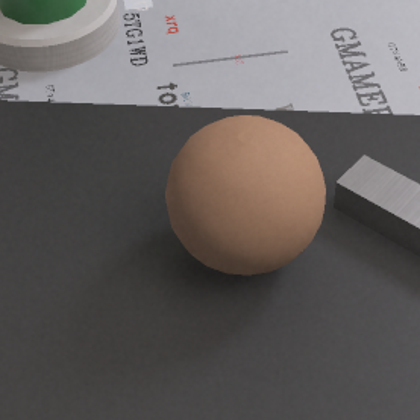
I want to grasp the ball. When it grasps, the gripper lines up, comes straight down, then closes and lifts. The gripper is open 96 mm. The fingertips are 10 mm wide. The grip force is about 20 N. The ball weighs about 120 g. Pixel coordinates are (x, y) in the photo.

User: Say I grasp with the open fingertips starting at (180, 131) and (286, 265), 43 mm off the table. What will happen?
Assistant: It's held firmly, and lifts cleanly.
